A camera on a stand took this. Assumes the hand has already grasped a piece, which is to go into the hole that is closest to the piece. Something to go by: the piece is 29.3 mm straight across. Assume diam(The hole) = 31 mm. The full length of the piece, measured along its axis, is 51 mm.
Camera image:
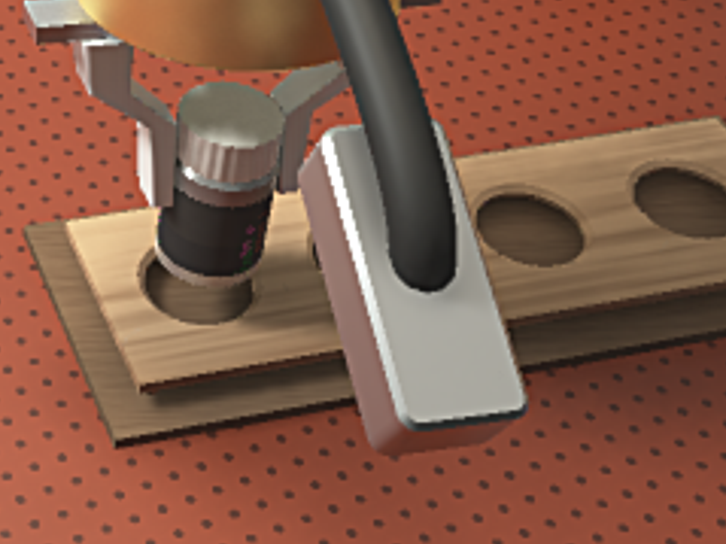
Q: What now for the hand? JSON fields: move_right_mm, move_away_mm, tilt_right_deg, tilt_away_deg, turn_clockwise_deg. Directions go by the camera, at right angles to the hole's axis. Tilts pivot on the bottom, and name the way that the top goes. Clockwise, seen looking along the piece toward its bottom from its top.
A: {"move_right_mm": -0.9, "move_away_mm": 2.4, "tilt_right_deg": -1, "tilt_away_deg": -2, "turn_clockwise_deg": 0}
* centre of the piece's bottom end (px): (206, 255)
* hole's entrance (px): (199, 280)
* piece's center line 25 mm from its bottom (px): (218, 187)
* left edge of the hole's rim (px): (144, 270)
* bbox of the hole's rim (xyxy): [144, 241, 254, 320]
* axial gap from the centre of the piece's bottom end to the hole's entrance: 12.4 mm
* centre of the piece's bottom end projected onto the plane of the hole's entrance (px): (201, 287)
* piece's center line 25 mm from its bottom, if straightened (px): (217, 189)
